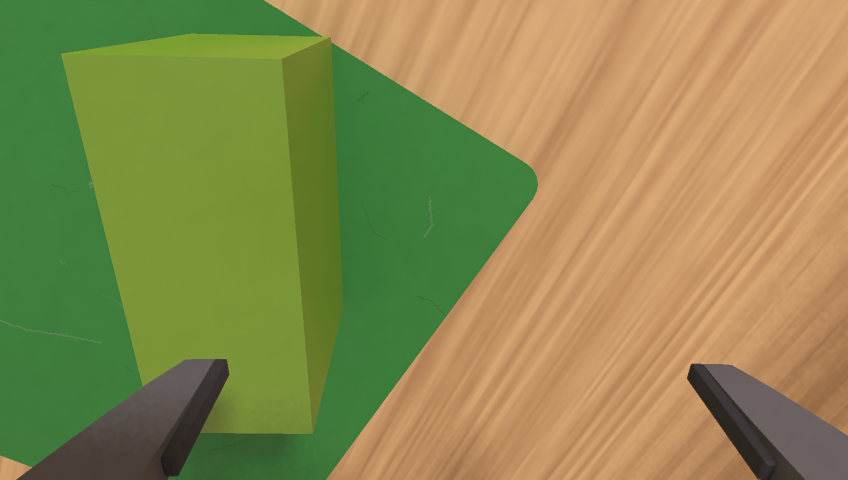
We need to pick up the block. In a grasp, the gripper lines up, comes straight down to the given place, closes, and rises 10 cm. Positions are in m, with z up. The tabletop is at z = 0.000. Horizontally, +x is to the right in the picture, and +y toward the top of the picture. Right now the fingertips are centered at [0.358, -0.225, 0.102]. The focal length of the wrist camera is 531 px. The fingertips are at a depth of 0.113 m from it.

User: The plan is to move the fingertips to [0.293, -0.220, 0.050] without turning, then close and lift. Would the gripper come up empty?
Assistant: No
